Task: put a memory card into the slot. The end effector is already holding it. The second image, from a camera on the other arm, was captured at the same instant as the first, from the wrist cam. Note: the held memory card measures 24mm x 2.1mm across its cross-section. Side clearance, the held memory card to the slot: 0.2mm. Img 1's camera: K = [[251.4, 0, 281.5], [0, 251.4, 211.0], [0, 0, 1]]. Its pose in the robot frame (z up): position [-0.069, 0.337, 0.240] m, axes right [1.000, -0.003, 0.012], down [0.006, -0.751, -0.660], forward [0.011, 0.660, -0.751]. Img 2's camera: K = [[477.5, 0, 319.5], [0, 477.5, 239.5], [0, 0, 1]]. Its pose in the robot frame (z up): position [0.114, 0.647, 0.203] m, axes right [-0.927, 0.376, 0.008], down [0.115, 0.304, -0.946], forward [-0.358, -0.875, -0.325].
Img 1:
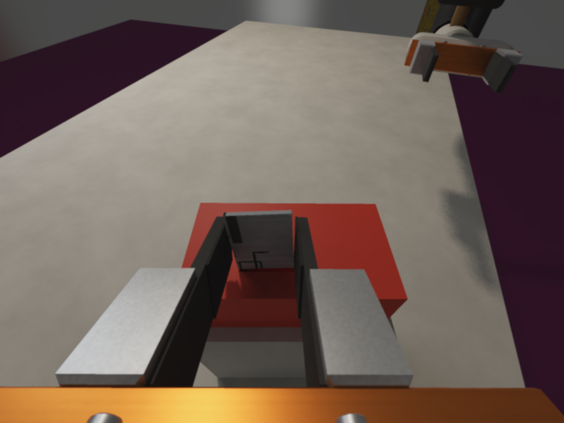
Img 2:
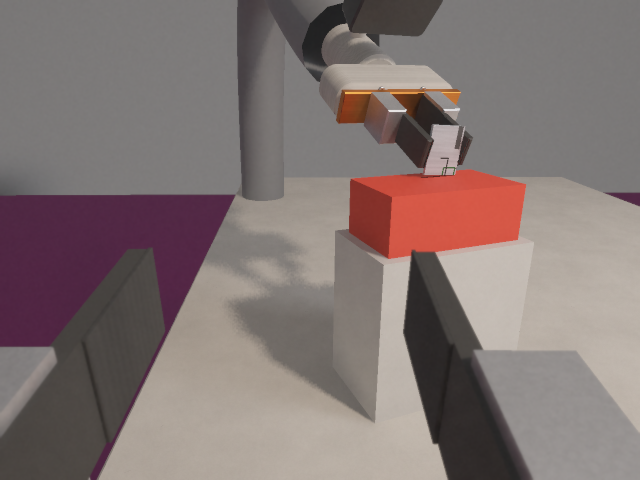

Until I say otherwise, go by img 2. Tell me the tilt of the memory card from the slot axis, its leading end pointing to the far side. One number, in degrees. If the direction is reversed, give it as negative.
2

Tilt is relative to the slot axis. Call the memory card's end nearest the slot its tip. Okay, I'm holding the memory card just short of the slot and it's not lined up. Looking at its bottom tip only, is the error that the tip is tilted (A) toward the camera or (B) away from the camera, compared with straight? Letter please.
B

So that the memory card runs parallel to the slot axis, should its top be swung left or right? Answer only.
Left
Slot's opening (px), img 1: [267, 268]
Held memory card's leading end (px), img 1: [266, 266]
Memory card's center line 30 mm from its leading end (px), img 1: [257, 217]
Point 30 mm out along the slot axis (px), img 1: [265, 226]
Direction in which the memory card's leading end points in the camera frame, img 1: [0.05, 0.72, 0.69]
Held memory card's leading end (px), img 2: [438, 175]
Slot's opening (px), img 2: [437, 176]
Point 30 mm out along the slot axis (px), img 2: [441, 129]
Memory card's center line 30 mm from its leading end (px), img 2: [448, 128]
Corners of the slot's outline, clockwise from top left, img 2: [420, 177], [451, 174], [453, 175], [422, 178]
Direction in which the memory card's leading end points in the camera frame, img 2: [-0.10, 0.92, 0.38]
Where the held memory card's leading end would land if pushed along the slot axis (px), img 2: [438, 176]
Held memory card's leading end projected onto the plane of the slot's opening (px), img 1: [266, 267]

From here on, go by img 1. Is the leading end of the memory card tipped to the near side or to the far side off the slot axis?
Near side

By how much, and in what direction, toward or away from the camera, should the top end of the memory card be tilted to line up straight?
5° toward the camera
